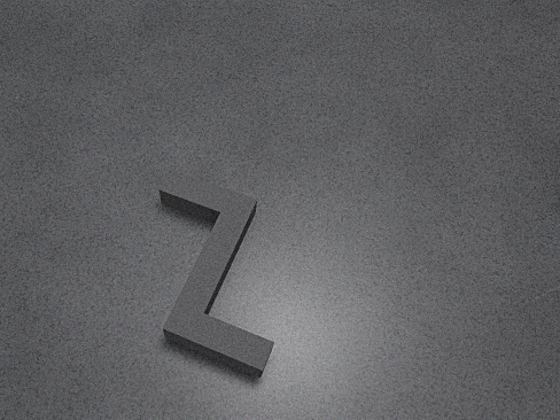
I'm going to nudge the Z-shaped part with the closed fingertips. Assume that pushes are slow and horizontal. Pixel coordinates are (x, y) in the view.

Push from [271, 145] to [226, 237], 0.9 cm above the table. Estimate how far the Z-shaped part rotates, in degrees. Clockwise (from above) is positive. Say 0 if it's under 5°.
0
